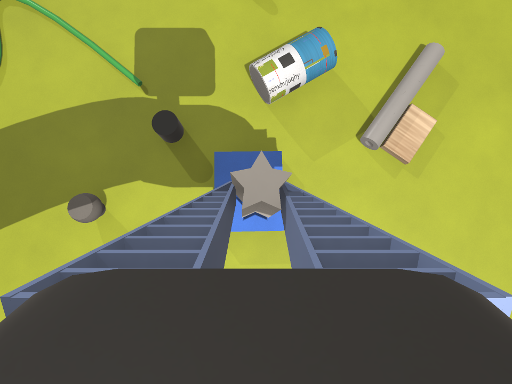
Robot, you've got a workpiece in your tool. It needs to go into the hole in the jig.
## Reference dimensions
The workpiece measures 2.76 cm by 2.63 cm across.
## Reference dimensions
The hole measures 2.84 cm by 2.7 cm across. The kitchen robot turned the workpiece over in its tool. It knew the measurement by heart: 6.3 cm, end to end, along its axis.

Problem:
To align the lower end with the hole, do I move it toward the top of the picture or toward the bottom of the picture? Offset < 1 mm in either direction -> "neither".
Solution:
neither

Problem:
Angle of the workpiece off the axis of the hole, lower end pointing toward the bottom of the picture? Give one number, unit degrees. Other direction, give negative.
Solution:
1

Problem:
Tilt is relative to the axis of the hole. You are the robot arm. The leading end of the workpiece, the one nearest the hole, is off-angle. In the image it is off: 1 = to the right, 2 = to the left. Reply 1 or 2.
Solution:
2

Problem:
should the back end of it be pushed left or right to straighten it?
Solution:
left

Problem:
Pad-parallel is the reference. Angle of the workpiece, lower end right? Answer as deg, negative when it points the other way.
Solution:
-3
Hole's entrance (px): (254, 203)
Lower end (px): (255, 199)
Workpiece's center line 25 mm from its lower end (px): (257, 194)

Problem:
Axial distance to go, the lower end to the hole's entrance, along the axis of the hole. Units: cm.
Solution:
Hard to tell when looking along the axis: roughly 2.6 to 4.9 cm. A side view would help.
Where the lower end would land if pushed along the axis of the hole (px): (254, 203)
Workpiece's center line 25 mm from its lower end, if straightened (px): (256, 195)
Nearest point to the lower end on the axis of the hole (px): (255, 199)
